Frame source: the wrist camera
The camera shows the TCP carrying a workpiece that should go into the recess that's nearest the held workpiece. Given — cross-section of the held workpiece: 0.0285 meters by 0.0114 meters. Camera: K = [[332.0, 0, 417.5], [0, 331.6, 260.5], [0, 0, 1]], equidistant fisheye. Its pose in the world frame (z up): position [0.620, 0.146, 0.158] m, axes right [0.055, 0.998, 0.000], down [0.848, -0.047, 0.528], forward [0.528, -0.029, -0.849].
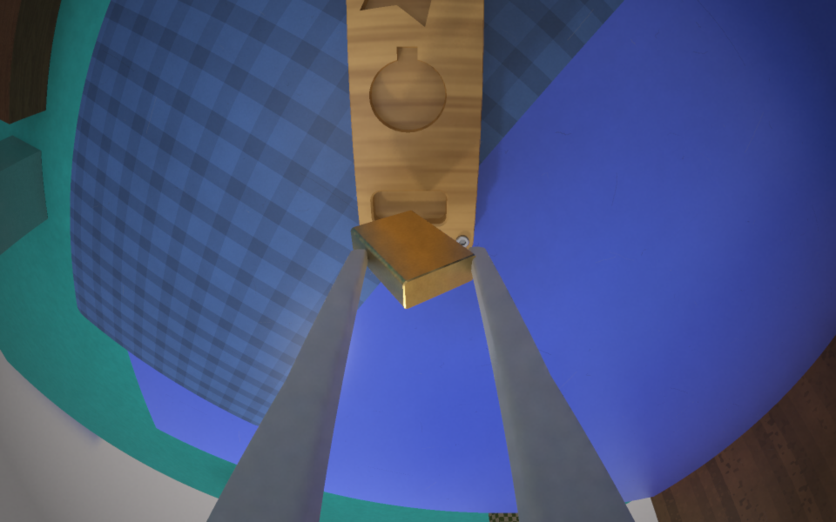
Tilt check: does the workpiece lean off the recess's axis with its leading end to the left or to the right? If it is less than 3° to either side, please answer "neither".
Left
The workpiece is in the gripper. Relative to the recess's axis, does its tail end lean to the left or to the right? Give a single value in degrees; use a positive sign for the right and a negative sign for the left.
33
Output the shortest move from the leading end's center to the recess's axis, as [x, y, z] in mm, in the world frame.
[-1.6, 10.6, 0.0]
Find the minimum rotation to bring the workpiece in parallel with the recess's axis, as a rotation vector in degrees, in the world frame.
[32, -4, 0]
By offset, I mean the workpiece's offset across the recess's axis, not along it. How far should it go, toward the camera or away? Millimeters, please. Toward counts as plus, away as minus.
+4 mm
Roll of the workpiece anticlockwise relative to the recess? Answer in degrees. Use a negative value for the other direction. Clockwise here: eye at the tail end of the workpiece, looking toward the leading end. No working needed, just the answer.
1
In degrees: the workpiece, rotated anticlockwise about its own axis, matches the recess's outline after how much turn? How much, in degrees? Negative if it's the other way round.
-1
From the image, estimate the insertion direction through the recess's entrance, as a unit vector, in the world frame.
[0.00, 0.00, -1.00]
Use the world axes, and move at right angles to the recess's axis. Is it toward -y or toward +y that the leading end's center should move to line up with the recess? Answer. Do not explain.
+y
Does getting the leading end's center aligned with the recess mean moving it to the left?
No
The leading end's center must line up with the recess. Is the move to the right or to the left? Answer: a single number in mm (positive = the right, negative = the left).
10
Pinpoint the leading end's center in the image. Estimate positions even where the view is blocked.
[383, 230]
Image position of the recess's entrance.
[409, 208]
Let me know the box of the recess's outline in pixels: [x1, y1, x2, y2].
[371, 191, 447, 225]
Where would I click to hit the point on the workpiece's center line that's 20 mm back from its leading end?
[408, 252]
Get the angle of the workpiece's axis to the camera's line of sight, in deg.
38
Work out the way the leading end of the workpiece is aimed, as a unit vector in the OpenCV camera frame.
[-0.54, -0.47, 0.70]
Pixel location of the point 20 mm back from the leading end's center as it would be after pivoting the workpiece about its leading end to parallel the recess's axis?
[378, 255]
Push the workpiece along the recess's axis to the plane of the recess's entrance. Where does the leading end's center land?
[386, 213]
